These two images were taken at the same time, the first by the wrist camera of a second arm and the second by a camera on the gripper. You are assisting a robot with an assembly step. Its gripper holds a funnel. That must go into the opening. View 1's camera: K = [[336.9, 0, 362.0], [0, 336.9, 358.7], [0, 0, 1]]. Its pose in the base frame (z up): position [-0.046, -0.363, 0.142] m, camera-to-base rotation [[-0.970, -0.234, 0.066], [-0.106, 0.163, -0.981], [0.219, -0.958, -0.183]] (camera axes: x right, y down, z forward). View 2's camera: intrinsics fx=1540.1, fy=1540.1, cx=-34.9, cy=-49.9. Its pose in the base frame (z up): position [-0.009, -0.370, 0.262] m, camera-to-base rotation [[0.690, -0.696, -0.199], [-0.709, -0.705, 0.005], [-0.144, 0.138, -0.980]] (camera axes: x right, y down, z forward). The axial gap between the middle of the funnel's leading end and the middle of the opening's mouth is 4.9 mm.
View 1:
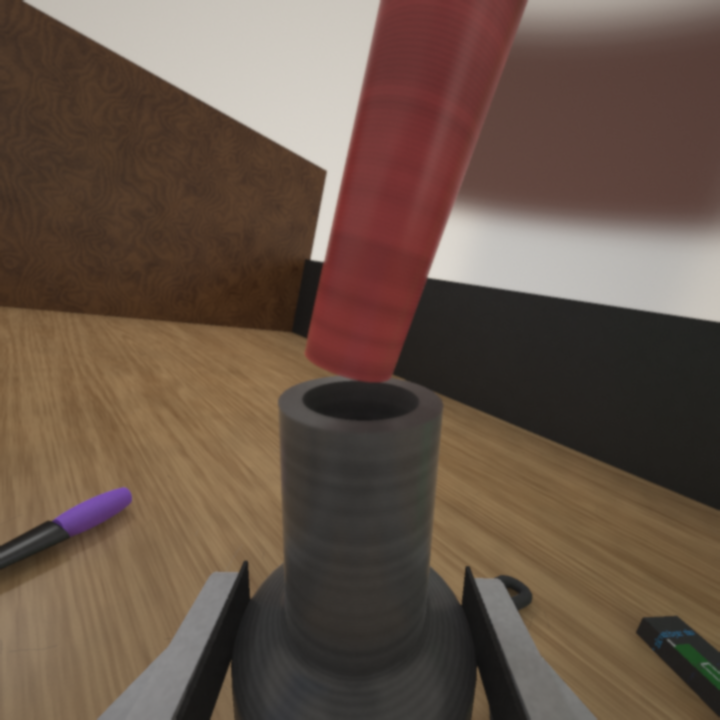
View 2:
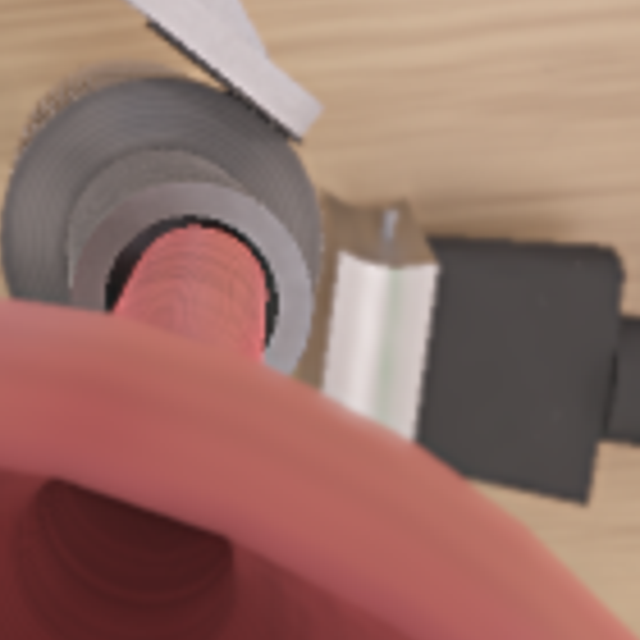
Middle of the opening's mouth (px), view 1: [360, 397]
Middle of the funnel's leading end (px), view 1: [348, 363]
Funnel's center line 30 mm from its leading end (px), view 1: [425, 96]
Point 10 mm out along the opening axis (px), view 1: [362, 322]
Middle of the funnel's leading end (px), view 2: [199, 290]
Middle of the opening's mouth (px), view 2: [191, 302]
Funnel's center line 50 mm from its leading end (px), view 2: [111, 606]
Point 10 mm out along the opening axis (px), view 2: [202, 325]
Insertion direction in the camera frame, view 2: [0.05, 0.04, 1.00]
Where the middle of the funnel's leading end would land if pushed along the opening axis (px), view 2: [194, 280]
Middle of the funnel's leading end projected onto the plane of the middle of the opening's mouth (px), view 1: [347, 399]
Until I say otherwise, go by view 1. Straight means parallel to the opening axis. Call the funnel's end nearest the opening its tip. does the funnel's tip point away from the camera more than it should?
yes
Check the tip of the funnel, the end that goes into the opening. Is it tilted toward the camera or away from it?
Away from it
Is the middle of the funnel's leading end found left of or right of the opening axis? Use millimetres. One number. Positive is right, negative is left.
-1.7
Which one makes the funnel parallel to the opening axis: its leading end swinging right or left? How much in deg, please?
Right, 15 degrees
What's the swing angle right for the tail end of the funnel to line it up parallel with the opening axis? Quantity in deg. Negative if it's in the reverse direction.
-15
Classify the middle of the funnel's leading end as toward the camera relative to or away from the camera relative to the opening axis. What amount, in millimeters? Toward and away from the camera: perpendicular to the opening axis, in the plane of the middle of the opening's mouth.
Toward, 0.9 mm
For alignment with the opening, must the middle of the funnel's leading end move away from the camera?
Yes
